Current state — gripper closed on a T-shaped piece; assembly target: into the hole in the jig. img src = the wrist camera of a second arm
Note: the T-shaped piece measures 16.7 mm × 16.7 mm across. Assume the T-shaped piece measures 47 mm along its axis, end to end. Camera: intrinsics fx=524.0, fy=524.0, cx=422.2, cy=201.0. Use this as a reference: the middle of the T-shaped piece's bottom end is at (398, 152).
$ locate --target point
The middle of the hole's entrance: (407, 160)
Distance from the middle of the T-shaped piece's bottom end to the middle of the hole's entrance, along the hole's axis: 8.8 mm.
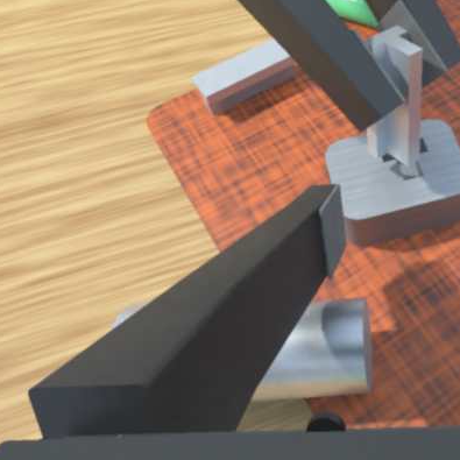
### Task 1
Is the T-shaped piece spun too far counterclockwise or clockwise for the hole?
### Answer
Counterclockwise
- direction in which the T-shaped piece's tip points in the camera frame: [-0.03, 0.70, 0.72]

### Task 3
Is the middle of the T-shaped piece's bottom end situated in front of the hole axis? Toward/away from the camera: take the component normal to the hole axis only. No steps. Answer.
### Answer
yes

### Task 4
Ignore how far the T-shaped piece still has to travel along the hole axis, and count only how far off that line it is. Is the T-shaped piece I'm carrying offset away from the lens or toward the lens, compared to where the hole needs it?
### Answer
It's offset toward the lens.
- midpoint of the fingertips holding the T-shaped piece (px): (412, 95)
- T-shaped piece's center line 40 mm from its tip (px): (397, 61)

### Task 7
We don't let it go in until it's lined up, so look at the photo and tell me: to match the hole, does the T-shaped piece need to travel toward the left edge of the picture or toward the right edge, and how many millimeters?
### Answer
Toward the right edge, 3.2 mm

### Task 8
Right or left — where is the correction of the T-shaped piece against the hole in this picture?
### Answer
Right

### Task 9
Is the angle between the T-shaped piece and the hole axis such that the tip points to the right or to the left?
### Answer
left

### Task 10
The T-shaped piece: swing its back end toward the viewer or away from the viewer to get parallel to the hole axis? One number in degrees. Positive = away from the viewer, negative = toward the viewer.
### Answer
-10

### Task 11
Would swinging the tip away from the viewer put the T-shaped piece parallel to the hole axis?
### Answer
yes
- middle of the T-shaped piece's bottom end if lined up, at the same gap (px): (406, 146)
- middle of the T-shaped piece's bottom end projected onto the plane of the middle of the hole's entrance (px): (399, 166)
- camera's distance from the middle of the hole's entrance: 21.3 cm
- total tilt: 10°
